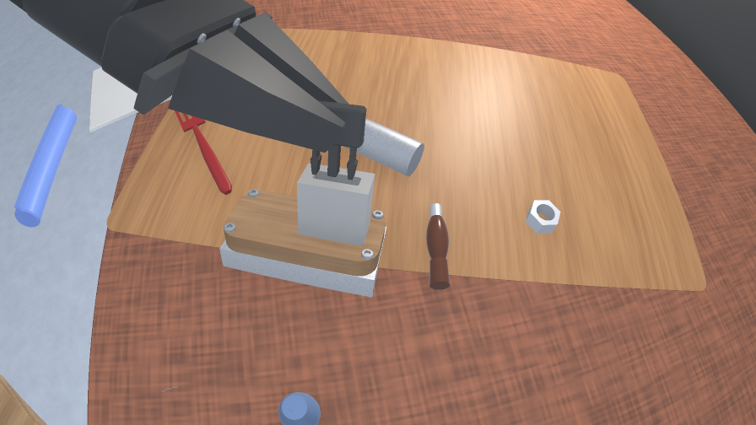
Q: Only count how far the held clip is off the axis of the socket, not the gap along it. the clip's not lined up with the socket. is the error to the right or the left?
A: to the left
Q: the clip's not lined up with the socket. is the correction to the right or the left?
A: to the right
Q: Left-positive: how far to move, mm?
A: -2 mm
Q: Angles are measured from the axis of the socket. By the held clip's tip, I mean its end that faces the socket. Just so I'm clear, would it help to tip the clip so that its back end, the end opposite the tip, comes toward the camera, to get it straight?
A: Yes
